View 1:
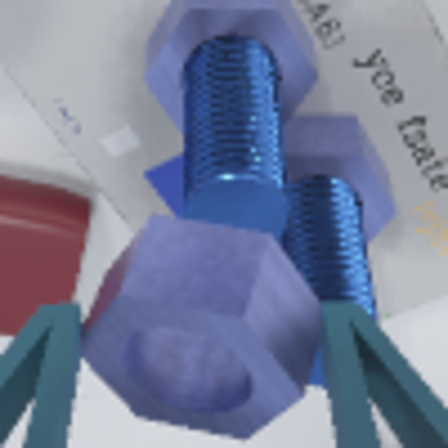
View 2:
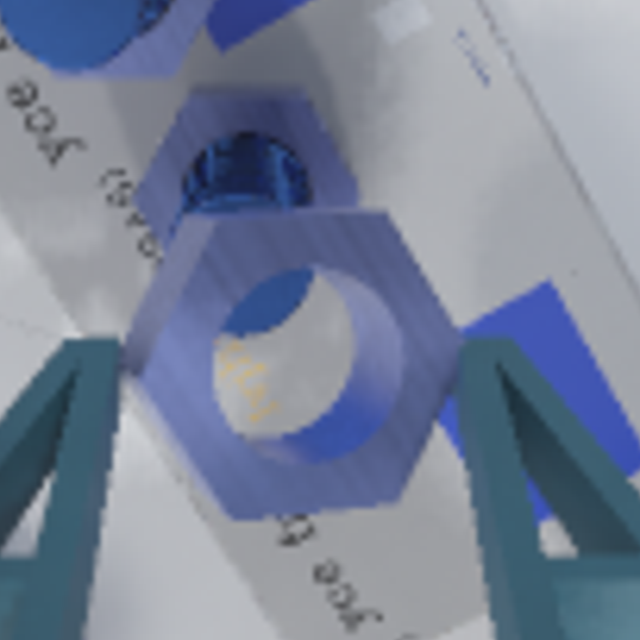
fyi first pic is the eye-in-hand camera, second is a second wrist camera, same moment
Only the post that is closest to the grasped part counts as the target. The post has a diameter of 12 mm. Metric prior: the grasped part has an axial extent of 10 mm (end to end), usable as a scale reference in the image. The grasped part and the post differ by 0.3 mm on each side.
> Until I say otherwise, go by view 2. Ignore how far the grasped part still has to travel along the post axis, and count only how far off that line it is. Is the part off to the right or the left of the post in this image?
The right
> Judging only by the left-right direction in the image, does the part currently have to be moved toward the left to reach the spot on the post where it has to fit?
Yes
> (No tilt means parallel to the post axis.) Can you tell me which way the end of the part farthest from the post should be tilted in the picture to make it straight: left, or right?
Left
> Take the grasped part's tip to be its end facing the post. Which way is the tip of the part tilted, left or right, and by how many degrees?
Left, 16 degrees
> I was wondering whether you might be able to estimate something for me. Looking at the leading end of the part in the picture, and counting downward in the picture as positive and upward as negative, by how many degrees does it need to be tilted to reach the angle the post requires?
-9°
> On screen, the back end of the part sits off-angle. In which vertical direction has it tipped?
Up
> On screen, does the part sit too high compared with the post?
No
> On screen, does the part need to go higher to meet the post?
Yes
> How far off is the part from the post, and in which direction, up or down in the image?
2 mm down
